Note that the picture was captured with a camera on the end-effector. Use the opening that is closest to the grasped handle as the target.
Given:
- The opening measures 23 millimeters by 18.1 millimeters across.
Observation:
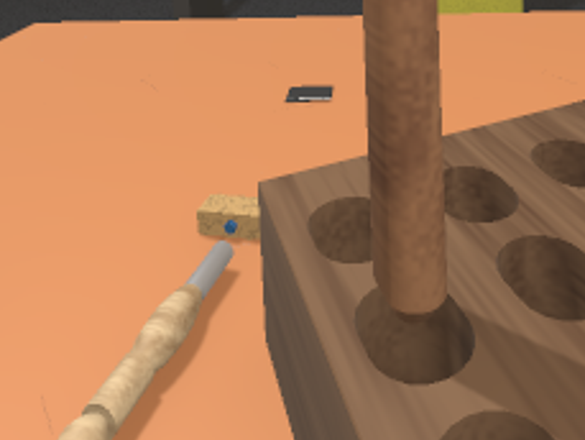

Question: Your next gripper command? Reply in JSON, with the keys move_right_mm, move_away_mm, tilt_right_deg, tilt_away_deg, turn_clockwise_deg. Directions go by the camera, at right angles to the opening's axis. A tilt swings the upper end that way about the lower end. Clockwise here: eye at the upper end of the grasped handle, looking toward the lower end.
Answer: {"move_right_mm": 0.3, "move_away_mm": -2.1, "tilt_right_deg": 0, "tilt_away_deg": 0, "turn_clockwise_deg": 0}
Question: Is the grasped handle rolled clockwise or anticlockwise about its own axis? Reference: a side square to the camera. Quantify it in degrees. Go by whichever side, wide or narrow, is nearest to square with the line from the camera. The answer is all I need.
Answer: 23 deg anticlockwise
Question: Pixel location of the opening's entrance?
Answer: [413, 326]
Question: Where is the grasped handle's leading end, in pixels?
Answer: [410, 303]
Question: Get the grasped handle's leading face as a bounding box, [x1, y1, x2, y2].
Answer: [388, 284, 432, 323]
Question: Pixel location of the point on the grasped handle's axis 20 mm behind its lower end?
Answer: [406, 188]
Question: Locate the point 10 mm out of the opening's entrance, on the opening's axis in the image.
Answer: [410, 268]
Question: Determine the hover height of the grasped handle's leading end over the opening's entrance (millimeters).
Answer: 2.5
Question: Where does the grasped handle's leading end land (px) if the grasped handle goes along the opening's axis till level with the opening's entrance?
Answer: [410, 316]
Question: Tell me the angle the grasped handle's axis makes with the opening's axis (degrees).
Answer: 0
